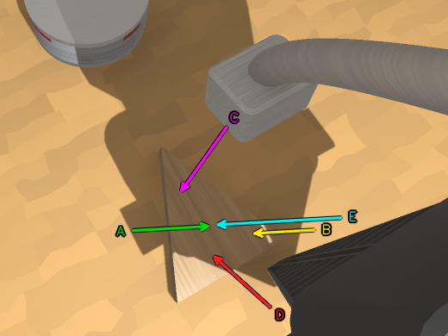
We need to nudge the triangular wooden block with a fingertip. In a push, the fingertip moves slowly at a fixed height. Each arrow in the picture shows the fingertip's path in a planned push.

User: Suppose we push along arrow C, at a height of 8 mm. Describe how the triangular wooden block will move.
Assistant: It slides, and turns counterclockwise by about 25° (seen from above).
